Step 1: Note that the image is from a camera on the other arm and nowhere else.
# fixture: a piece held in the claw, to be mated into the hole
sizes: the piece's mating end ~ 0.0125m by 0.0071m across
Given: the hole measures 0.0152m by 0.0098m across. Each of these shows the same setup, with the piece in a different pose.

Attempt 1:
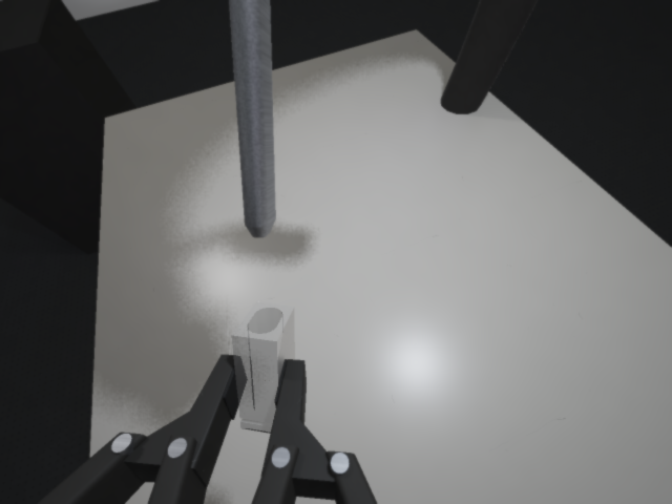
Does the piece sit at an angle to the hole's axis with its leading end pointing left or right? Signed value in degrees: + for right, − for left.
0.0
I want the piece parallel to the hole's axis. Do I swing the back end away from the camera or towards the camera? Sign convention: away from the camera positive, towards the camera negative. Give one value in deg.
0.0
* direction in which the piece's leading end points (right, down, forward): [-0.05, 0.92, 0.38]

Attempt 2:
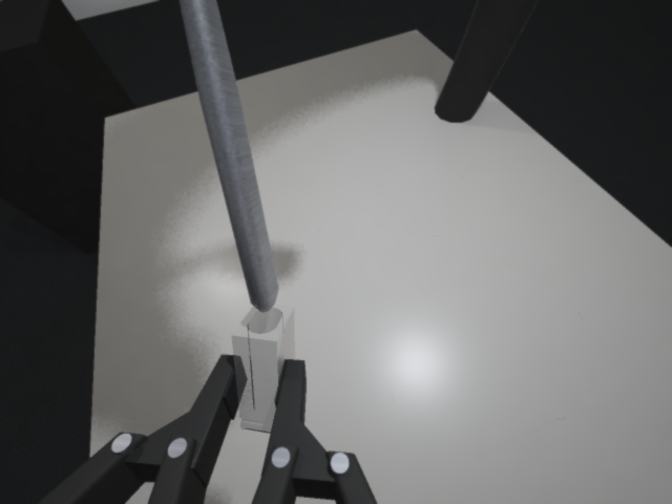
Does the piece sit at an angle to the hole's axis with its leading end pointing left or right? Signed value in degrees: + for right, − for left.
8.7
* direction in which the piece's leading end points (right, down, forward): [0.11, 0.92, 0.38]

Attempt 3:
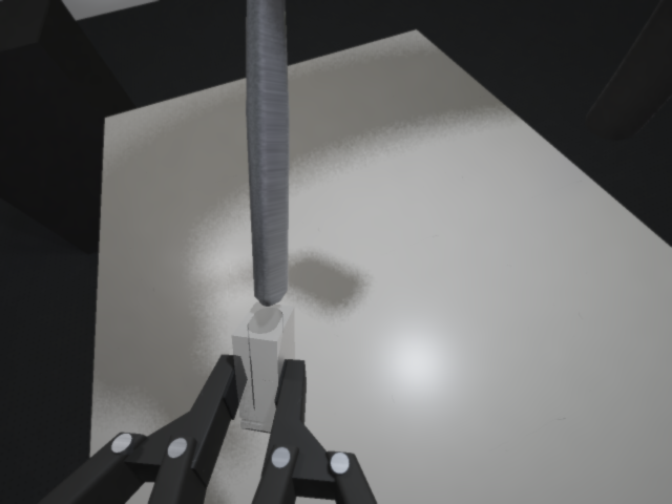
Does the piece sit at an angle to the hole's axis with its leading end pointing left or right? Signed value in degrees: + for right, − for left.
-1.0
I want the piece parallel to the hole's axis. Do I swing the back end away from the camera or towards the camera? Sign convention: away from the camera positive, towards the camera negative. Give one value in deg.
2.2
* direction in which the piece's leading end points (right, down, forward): [-0.07, 0.91, 0.41]

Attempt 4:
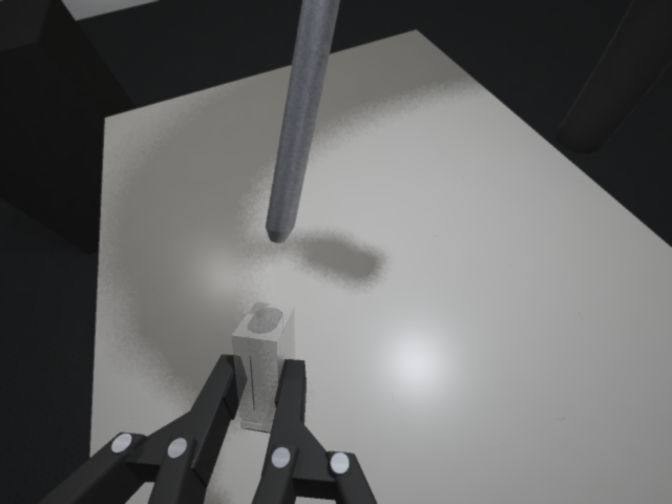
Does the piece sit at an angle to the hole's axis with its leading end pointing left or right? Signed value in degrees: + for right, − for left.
-11.0
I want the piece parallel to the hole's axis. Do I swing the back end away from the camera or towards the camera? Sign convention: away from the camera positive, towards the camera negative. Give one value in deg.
0.0
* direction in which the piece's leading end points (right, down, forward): [-0.23, 0.91, 0.33]

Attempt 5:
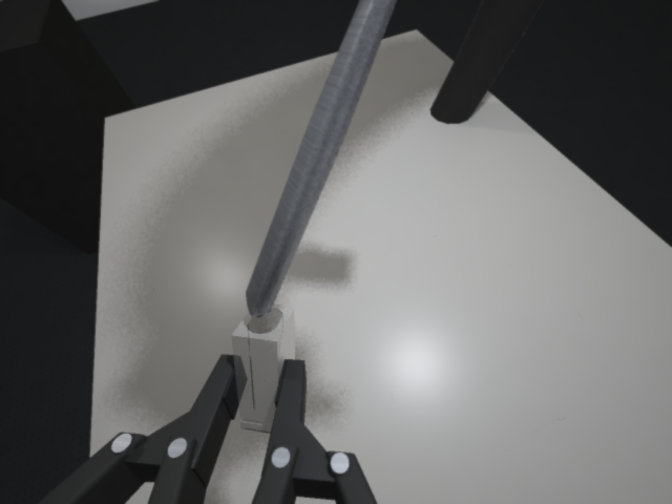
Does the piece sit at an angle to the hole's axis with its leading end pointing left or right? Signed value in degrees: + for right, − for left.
-19.7
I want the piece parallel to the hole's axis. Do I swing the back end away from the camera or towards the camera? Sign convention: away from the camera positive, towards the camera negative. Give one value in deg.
8.3
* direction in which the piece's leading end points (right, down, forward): [-0.41, 0.83, 0.39]

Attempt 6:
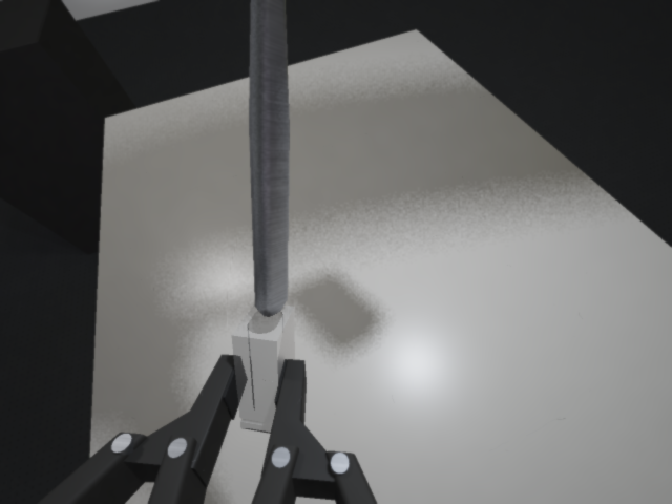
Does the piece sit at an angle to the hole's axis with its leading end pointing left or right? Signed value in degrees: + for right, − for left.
-1.4
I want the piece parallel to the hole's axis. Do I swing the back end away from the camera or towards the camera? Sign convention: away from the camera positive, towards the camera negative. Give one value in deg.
-0.9
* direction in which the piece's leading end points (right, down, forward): [-0.07, 0.93, 0.36]

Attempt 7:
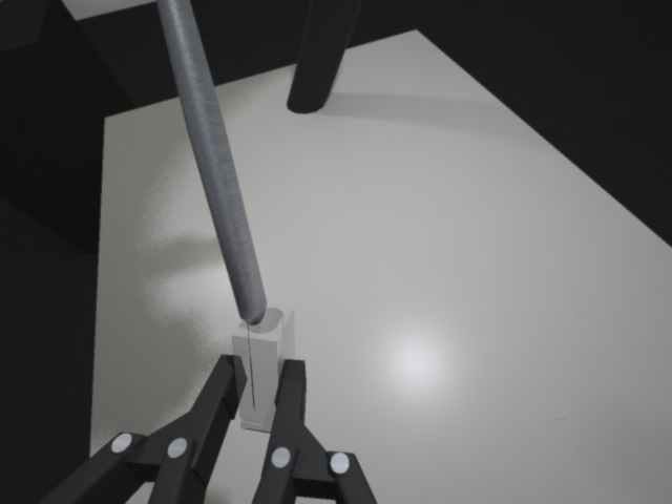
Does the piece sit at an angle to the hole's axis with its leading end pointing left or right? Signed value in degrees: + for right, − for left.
9.4
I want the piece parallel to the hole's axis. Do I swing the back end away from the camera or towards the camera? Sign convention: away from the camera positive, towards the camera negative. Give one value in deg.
-3.7
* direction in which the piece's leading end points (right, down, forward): [0.13, 0.93, 0.36]

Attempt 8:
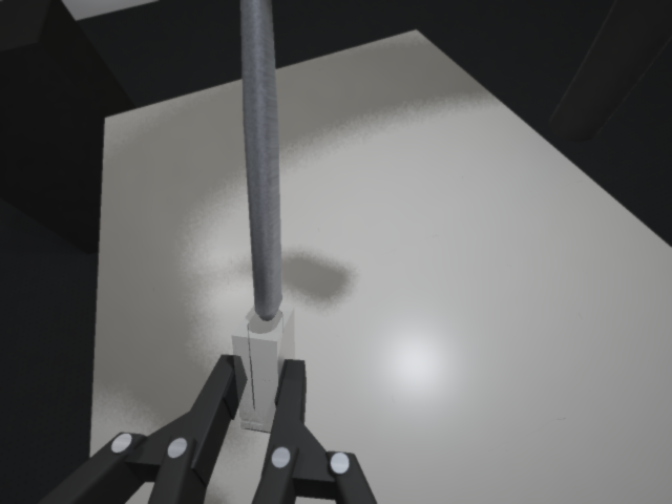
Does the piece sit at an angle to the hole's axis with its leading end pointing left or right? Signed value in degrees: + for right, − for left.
-0.1
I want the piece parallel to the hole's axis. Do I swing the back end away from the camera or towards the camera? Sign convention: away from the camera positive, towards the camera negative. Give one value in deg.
0.0
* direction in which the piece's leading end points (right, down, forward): [-0.05, 0.92, 0.38]
